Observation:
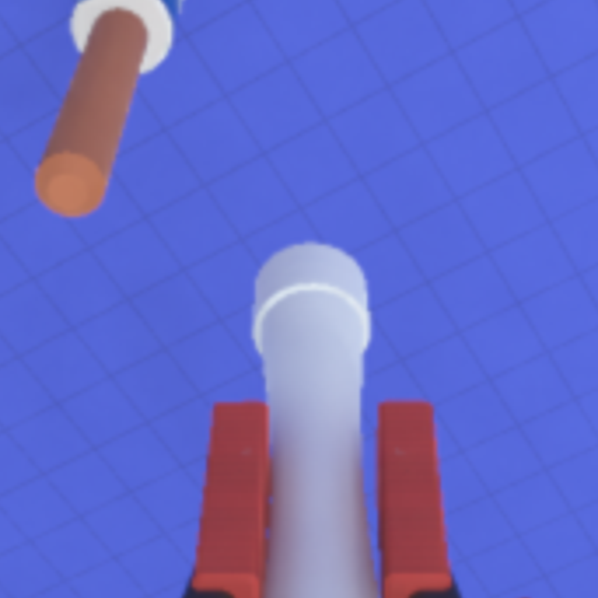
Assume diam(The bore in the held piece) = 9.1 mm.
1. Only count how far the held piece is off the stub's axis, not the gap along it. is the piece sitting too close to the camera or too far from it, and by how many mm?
too far from the camera, 6 mm
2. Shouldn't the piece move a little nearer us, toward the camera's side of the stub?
Yes
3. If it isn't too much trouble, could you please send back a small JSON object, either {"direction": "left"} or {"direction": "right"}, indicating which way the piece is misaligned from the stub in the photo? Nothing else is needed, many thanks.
{"direction": "right"}
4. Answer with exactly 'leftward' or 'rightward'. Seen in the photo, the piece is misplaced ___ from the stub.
rightward
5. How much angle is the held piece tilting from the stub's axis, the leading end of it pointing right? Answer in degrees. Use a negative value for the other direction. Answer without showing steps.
-2
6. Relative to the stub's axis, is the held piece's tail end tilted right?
yes
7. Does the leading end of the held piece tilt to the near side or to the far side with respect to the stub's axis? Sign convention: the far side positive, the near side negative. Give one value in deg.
-3
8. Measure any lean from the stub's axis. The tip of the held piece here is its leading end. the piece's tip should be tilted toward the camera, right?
no
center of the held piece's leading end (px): [310, 289]
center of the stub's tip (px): [67, 192]
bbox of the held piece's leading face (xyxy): [254, 242, 365, 335]
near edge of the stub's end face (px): [69, 174]
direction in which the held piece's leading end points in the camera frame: [-0.05, -0.58, 0.81]
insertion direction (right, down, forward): [-0.02, -0.53, 0.85]
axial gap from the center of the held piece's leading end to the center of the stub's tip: 2 mm
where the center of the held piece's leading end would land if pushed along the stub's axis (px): [310, 280]
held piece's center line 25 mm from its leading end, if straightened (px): [307, 406]
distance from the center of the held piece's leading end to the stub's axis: 31 mm
